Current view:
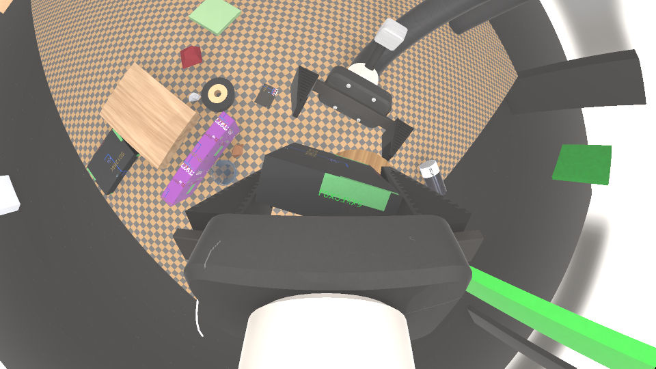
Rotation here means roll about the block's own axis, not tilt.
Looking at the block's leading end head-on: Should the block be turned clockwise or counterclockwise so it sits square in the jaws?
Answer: clockwise

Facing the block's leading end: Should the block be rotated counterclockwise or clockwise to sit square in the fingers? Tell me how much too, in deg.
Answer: 16.7° clockwise

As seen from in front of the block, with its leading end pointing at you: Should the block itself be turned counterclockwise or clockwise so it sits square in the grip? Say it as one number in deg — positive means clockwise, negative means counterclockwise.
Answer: 16.7
